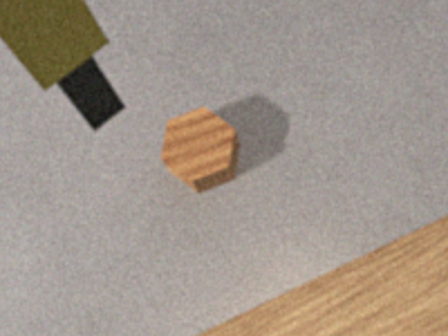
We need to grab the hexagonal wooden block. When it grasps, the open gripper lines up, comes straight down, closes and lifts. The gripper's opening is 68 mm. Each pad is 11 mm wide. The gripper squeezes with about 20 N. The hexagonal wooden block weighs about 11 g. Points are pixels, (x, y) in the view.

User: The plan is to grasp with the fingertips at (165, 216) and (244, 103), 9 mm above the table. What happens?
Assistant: It's held firmly, and lifts cleanly.
